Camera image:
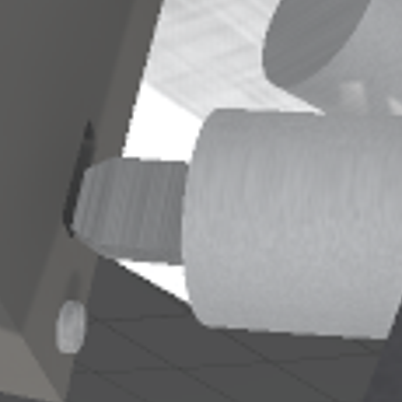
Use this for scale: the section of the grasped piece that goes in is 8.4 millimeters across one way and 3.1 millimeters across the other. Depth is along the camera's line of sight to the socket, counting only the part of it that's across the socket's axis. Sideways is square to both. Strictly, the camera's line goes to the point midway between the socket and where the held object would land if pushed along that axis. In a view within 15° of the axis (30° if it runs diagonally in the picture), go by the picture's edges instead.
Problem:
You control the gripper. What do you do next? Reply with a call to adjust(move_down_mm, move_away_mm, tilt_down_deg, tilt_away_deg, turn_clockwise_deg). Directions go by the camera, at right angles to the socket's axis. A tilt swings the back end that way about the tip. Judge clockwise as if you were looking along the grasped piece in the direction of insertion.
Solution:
adjust(-2.1, 1.5, 4, 8, 1)
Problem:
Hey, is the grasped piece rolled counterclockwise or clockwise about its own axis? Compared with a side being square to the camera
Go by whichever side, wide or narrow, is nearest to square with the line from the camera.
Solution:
clockwise
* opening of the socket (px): (80, 178)
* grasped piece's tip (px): (82, 204)
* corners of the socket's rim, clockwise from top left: (88, 119), (96, 143), (72, 238), (62, 216)
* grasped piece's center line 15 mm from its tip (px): (251, 218)
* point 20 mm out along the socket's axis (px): (309, 214)
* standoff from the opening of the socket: 0.9 mm
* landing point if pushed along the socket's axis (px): (72, 202)
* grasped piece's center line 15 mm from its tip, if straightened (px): (255, 232)
